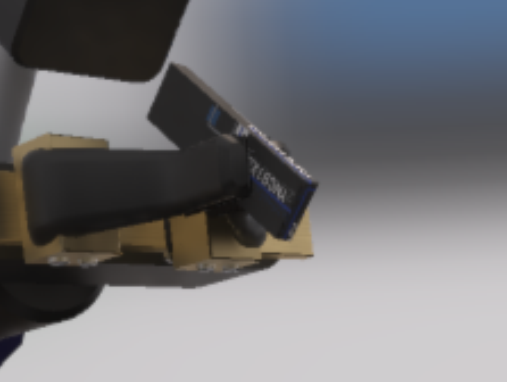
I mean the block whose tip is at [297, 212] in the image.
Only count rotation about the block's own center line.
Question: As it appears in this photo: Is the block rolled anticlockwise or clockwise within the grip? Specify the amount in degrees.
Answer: 6° clockwise
